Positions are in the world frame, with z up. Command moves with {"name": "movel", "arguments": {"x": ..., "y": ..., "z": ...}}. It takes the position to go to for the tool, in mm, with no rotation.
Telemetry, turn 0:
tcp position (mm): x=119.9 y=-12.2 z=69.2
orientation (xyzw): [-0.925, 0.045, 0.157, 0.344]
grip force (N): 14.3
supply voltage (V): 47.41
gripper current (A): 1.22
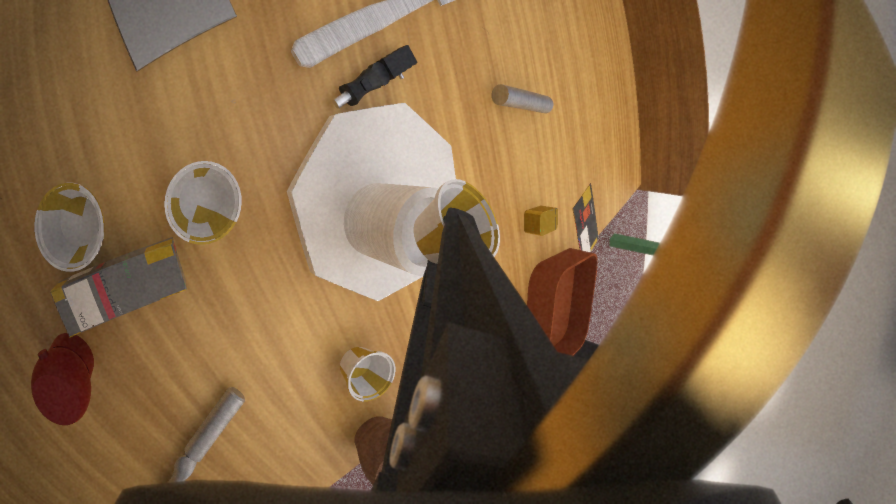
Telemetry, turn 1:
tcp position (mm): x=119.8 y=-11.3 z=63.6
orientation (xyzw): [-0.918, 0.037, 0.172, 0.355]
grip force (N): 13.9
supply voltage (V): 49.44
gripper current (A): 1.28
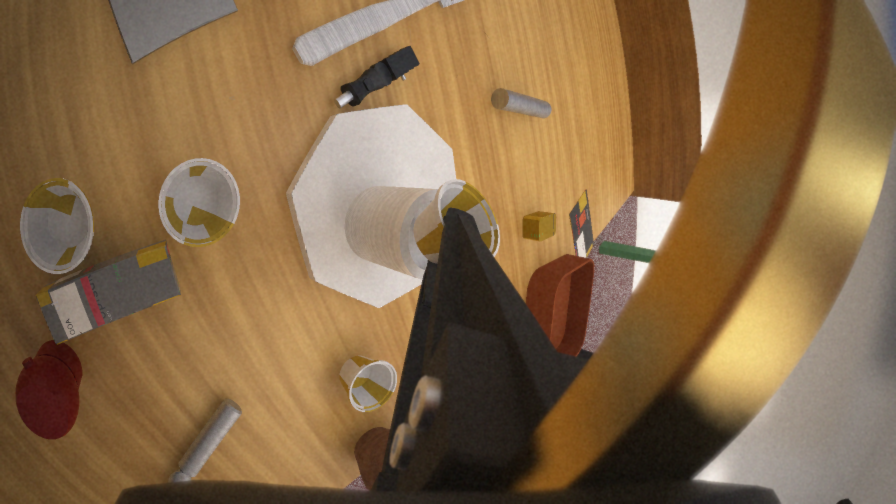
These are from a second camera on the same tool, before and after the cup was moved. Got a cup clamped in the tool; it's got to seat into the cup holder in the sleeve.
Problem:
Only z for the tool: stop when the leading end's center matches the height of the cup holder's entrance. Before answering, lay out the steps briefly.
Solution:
Now at x=119.8 y=-11.3 z=63.6
Move by x=0.0 y=0.0 z=-6.6
x: 119.8 + 0.0 = 119.8
y: -11.3 + 0.0 = -11.3
z: 63.6 - 6.6 = 57.0
So: {"name": "movel", "arguments": {"x": 119.8, "y": -11.3, "z": 57.0}}

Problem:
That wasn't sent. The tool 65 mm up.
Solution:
{"name": "movel", "arguments": {"x": 119.8, "y": -11.3, "z": 128.6}}
